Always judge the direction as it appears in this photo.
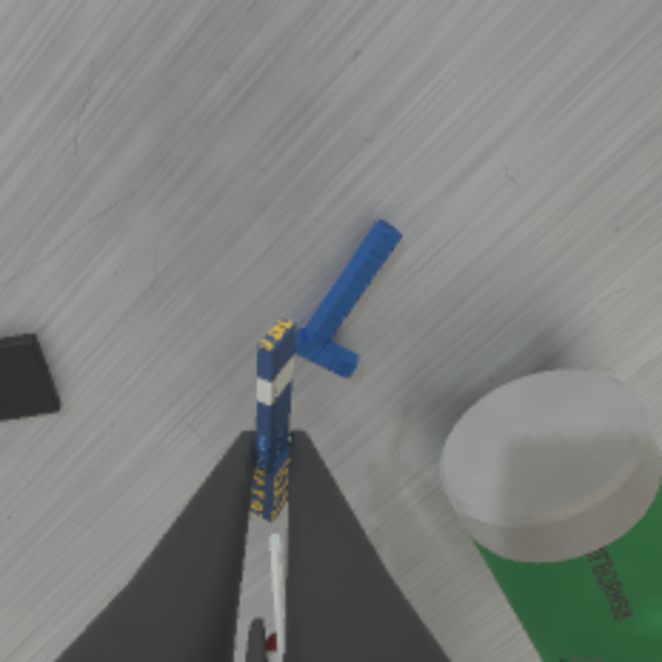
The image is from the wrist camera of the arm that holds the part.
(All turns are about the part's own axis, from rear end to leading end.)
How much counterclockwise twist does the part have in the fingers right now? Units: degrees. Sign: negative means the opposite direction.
-27

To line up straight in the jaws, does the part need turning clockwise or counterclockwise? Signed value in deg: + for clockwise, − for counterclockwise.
-27
